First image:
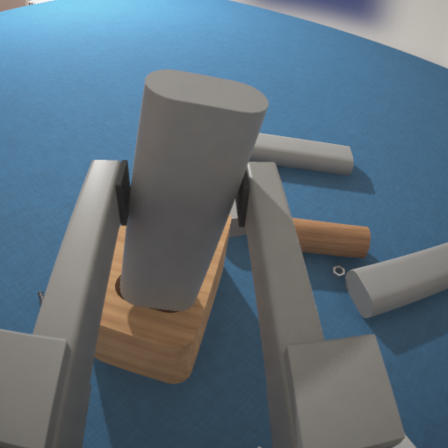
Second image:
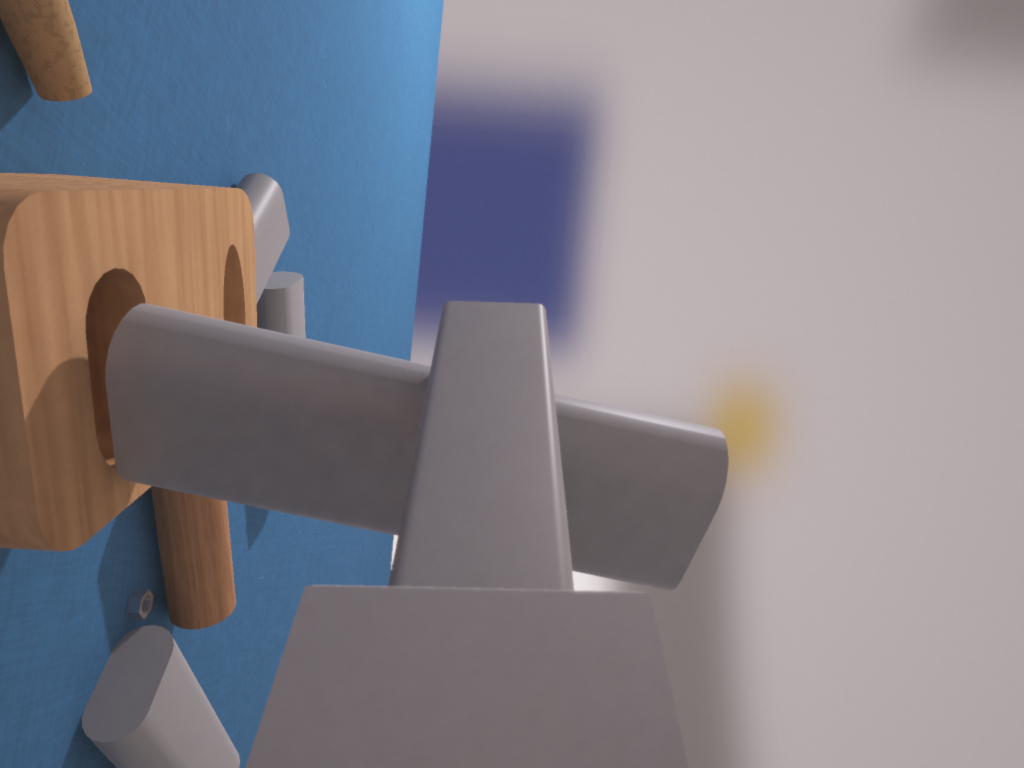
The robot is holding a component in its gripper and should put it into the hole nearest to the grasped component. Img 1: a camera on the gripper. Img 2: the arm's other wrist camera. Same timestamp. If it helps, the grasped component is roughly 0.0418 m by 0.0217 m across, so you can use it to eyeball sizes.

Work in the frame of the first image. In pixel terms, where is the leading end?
(158, 291)

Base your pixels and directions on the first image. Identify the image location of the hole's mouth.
(152, 290)

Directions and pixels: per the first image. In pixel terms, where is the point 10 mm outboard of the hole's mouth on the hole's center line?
(152, 279)

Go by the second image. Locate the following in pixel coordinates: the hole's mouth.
(123, 370)

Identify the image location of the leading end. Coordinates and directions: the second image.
(139, 395)

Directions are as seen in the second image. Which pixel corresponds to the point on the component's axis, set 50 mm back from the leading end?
(370, 444)

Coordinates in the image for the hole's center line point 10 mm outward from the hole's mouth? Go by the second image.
(170, 373)

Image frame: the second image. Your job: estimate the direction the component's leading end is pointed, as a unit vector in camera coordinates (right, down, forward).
[-0.97, -0.21, -0.06]

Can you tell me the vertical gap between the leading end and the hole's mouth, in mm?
4.4 mm

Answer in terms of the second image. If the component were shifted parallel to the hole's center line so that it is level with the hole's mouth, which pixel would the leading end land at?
(118, 393)

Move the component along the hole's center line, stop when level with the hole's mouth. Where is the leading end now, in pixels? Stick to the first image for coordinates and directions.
(158, 296)

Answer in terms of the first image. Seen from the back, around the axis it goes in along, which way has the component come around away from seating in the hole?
Counterclockwise

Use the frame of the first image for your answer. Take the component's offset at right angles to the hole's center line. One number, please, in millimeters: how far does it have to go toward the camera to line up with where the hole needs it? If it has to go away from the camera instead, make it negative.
-4.1 mm

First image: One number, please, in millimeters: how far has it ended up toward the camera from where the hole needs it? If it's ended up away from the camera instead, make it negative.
+4.1 mm

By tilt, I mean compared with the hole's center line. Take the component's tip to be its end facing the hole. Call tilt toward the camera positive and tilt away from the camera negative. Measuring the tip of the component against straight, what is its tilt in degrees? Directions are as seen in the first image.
-4°

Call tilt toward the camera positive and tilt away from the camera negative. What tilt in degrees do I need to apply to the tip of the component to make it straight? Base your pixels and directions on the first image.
+4°

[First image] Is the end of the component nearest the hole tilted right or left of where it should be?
left

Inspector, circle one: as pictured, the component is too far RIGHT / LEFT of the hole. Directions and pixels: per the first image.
Right

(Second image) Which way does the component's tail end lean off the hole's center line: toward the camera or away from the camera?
Away
